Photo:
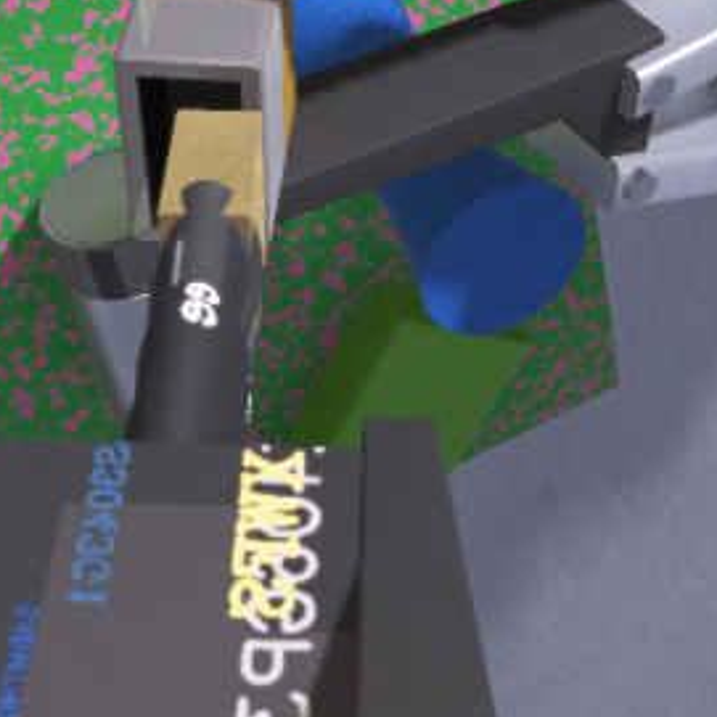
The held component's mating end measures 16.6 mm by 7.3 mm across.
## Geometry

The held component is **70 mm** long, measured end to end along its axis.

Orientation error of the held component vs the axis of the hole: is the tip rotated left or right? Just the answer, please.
left

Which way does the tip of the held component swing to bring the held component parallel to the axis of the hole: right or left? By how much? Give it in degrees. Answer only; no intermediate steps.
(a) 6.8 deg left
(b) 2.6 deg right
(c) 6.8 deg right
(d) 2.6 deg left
b

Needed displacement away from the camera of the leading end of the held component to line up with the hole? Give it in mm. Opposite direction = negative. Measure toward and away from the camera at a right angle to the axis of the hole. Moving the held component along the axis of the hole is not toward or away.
2

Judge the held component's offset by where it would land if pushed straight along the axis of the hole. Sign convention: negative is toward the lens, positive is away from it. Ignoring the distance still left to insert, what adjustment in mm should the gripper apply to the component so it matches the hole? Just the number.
2

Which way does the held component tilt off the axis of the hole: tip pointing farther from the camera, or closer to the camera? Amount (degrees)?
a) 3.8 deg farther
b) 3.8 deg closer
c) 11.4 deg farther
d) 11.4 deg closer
a

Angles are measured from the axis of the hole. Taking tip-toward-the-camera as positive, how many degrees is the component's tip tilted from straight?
-3.8 degrees
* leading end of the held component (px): (223, 181)
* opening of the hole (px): (194, 157)
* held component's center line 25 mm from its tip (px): (195, 379)
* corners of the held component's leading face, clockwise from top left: (180, 109), (260, 111), (264, 248), (189, 246)
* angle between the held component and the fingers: 23.9 deg
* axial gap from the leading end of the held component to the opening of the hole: 5 mm
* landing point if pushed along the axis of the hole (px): (231, 146)
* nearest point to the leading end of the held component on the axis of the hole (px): (185, 192)
